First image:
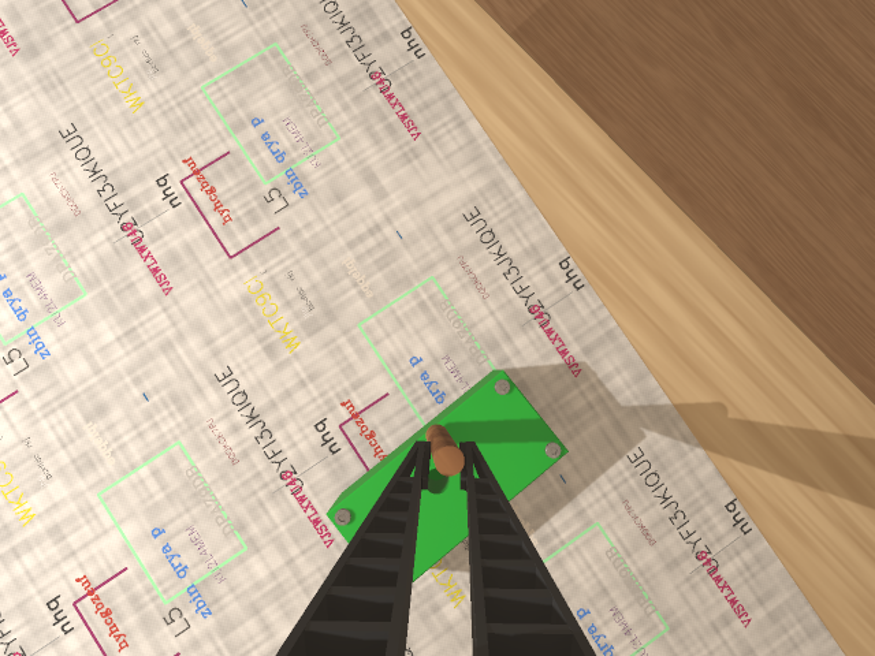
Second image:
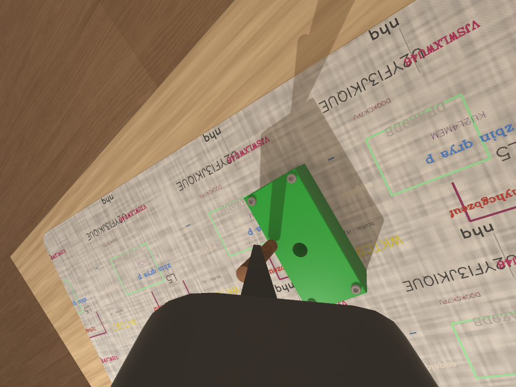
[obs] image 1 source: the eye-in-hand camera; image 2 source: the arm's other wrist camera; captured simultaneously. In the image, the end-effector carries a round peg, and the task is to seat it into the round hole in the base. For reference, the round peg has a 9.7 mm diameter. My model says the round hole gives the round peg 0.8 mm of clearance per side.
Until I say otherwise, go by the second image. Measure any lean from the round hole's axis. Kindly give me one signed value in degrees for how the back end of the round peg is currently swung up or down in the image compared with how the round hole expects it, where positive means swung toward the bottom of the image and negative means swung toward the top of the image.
-4°

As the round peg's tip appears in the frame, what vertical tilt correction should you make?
Tip tilted up

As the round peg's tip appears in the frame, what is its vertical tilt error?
Tip tilted down

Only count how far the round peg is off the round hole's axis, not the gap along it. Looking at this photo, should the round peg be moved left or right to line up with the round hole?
It should be moved right.

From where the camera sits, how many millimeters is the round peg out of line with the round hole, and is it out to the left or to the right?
20.6 mm, to the left

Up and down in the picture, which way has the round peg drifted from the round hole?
Up
